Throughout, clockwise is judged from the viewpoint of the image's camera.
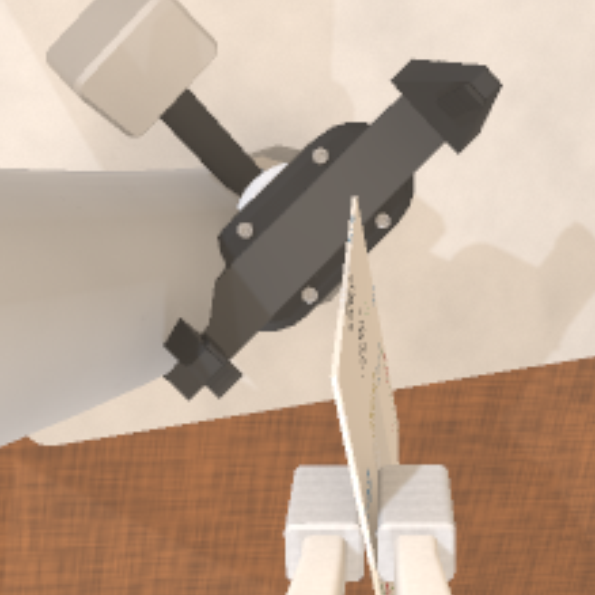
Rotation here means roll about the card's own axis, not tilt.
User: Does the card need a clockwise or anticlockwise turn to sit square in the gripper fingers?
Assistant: Clockwise
